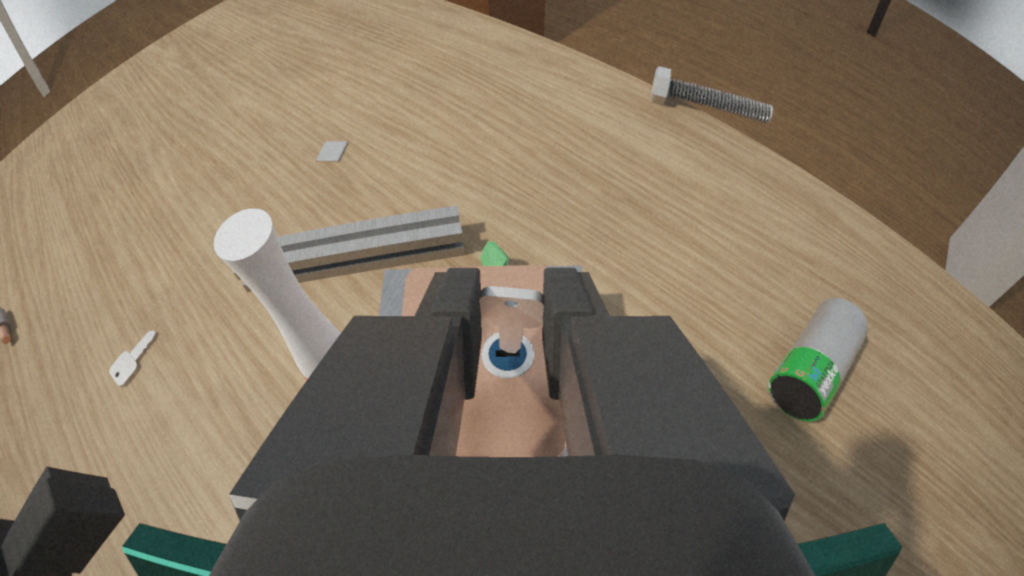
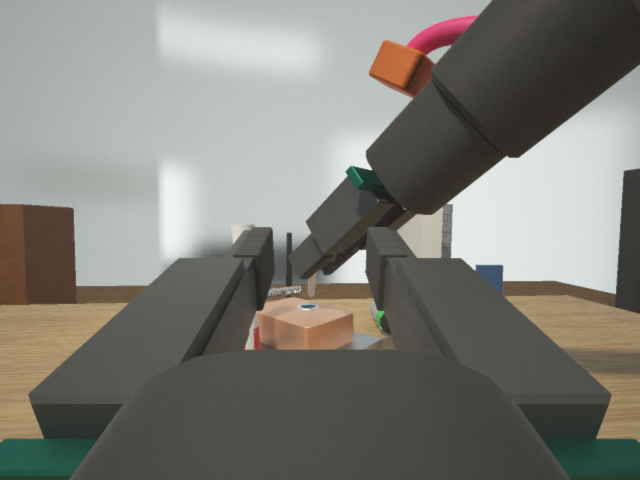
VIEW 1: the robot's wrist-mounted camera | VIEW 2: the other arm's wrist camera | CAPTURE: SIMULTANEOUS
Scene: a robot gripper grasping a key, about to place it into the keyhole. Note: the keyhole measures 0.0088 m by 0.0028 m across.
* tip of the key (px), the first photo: [511, 350]
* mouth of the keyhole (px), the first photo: [507, 353]
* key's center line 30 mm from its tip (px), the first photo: [512, 309]
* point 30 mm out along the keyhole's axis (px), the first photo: [506, 311]
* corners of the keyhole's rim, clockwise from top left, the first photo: [495, 350], [519, 349], [519, 356], [495, 357]
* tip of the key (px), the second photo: [311, 296]
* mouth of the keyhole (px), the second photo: [308, 306]
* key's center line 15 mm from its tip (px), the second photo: [312, 280]
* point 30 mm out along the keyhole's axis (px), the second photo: [308, 273]
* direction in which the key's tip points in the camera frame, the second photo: [-0.05, 1.00, 0.09]
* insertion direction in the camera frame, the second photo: [-0.01, 1.00, 0.06]
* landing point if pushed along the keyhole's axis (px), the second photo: [311, 306]
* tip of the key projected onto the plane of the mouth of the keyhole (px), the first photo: [511, 360]

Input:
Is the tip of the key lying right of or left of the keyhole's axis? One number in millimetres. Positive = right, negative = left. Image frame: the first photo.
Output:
1.5

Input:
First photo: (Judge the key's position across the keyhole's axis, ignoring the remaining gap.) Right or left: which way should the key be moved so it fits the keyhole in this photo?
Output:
left

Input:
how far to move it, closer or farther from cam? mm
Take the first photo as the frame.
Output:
farther, 3.0 mm

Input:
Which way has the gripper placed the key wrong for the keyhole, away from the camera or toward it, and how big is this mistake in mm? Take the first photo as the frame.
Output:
Toward the camera, 3.0 mm.

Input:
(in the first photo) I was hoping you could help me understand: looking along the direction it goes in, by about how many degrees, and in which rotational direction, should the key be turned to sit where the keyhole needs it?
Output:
8° counterclockwise

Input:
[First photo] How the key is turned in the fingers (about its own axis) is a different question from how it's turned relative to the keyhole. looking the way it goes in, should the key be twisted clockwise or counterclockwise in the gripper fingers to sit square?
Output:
counterclockwise

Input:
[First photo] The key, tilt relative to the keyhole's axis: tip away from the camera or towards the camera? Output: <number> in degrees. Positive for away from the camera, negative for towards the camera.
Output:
3
